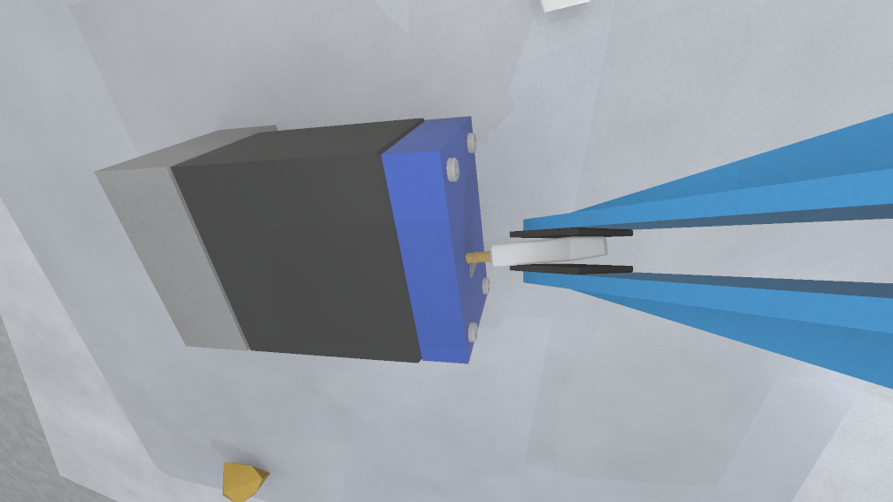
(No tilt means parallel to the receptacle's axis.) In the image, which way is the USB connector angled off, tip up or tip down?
Tip down
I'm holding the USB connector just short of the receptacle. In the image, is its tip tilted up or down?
Down
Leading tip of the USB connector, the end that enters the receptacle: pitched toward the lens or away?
Away
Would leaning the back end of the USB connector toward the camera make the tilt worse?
Yes
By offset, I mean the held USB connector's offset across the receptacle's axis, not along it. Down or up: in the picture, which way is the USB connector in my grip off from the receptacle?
up
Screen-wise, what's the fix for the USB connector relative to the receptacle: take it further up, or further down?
Take it further down on the screen.
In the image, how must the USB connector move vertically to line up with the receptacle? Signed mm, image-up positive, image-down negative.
-1.5 mm
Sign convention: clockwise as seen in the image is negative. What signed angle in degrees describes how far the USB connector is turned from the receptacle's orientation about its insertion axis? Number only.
-28
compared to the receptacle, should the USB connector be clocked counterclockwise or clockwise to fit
counterclockwise
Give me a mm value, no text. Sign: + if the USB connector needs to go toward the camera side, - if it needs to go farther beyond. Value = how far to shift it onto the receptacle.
-6.5
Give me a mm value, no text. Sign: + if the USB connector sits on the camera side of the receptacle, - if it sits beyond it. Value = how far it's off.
6.5
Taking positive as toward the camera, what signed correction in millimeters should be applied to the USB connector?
-6.5 mm
